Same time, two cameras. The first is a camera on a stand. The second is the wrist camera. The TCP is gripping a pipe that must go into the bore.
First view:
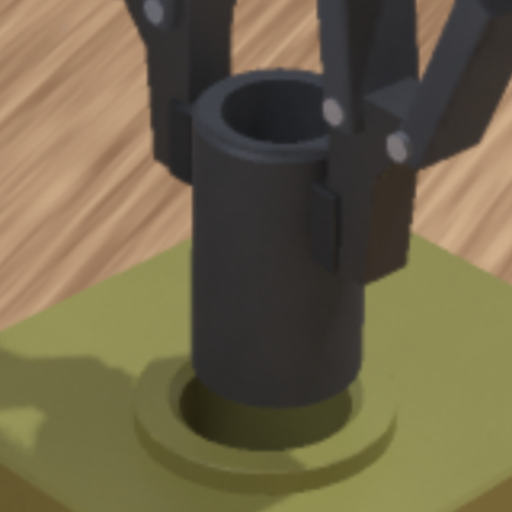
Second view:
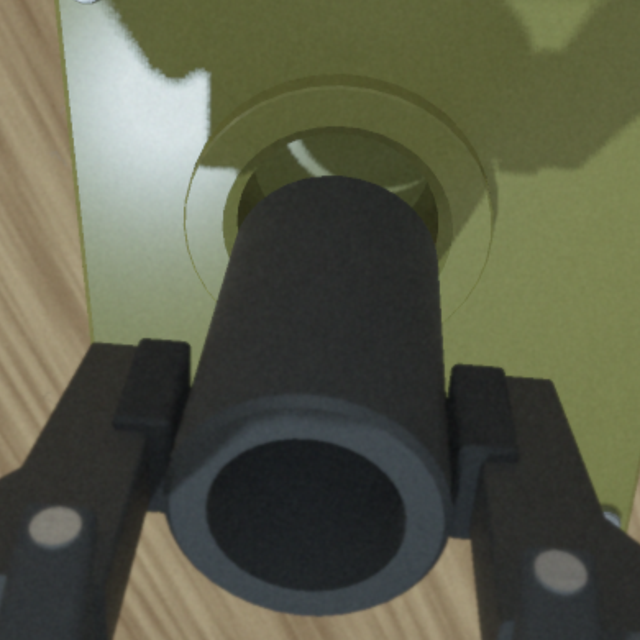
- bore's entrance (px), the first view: (266, 393)
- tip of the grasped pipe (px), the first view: (276, 357)
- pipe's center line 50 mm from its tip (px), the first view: (282, 116)
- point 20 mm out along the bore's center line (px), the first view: (267, 299)
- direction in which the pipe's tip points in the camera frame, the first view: [-0.06, 0.84, 0.54]
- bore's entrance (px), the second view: (336, 232)
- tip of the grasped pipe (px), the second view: (334, 269)
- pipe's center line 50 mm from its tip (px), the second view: (306, 510)
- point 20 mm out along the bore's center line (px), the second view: (331, 304)
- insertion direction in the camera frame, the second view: [0.07, -0.47, 0.88]
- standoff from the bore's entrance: 6.7 mm
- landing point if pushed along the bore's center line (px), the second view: (335, 246)
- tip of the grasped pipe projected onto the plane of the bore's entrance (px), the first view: (276, 388)
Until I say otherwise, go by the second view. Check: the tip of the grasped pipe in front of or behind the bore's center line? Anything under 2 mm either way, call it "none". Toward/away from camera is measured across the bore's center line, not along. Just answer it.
behind
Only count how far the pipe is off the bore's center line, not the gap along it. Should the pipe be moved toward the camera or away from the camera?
toward the camera
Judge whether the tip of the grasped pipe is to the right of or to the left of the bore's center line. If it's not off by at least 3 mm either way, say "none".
none
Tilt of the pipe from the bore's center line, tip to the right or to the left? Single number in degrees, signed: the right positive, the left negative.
1
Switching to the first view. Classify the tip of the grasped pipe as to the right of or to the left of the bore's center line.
right
